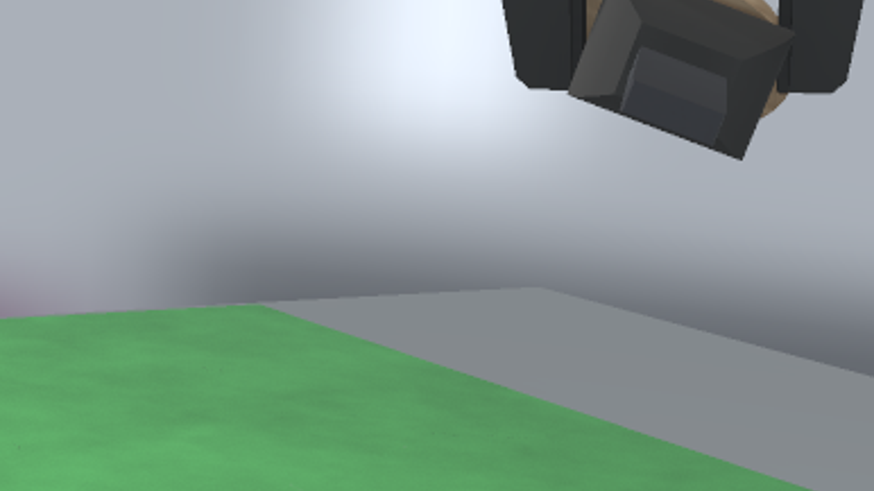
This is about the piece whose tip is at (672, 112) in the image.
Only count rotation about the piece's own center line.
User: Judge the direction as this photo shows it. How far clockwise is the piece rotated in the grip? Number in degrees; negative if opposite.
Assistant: 21
